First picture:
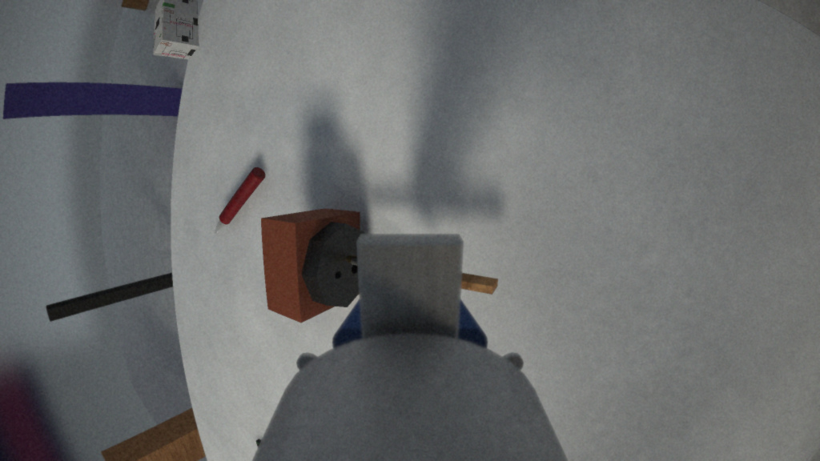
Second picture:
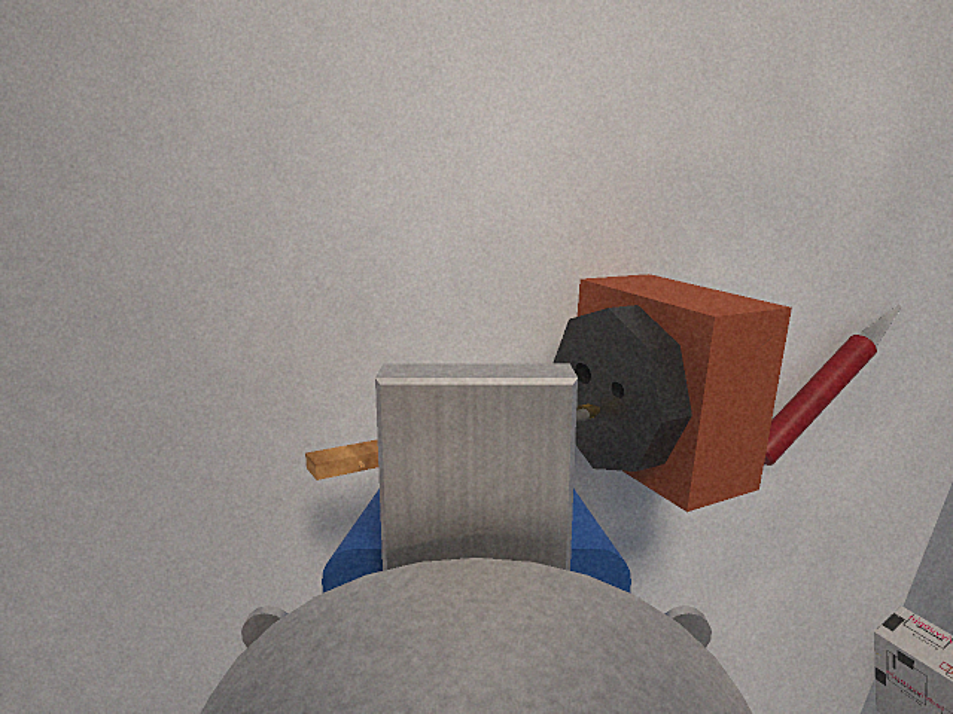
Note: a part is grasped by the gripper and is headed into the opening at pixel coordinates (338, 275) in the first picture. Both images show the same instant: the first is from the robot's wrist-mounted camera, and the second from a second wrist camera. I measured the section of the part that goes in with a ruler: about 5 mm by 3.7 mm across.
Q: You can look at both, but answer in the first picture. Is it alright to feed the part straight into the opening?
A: Not yet. Roll the part 7° clockwise, as seen from its tail end. Move the part 10.0 mm toward the bottom of the picture and 3.3 mm nearer to the camera. Then guide it straight in.
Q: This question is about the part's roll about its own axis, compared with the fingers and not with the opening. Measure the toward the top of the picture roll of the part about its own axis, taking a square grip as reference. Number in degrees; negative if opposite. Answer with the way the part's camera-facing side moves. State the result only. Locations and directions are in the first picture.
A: -3
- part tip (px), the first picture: [346, 258]
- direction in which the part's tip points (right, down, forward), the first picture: [-0.87, -0.11, 0.47]
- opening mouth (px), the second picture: [617, 390]
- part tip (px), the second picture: [597, 409]
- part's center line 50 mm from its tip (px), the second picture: [439, 440]
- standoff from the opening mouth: 0.7 mm
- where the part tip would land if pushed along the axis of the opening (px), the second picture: [599, 409]
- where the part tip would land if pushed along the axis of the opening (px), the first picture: [345, 257]
